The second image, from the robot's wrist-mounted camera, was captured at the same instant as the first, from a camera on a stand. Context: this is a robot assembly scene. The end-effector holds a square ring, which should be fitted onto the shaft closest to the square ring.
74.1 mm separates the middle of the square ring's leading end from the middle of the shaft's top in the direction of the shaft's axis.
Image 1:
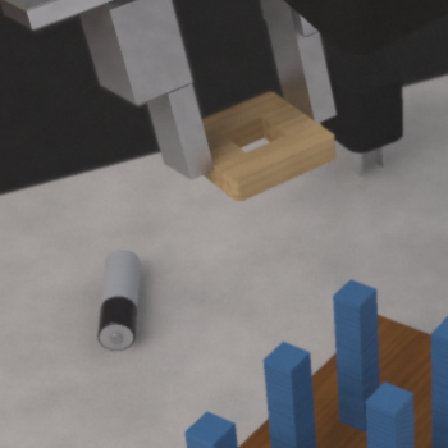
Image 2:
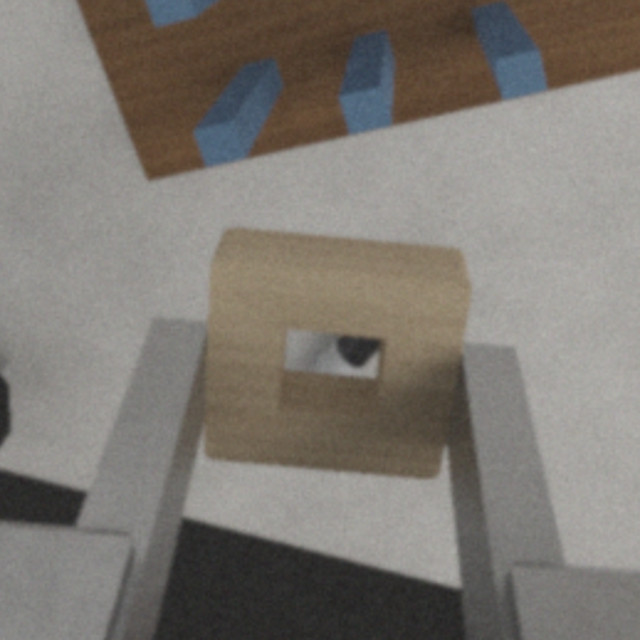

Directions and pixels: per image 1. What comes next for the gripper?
Tilt the square ring's tail end 3.0 degrees right, pivoting on its leading end. Turn it 20.8 degrees counterclockwise, as seen from its tail end. Move the square ring 4.3 mm right and 7.0 mm closer to the camera. Then slide it straight on.
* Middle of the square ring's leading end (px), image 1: (256, 156)
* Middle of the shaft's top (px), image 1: (286, 355)
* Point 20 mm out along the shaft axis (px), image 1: (283, 308)
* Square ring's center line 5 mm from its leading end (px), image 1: (254, 142)
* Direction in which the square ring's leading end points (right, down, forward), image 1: [0.02, 0.80, 0.60]
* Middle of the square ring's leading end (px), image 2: (334, 336)
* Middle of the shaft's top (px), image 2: (365, 111)
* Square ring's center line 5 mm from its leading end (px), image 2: (332, 360)
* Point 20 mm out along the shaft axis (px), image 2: (360, 143)
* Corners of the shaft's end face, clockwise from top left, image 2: (338, 96), (380, 87), (391, 126), (350, 135)
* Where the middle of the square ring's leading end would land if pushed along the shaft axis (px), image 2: (362, 140)
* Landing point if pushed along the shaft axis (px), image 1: (272, 343)
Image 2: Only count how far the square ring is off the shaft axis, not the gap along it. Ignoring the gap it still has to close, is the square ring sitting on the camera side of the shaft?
No
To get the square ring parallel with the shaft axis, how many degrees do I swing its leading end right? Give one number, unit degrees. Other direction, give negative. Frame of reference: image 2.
+3.0
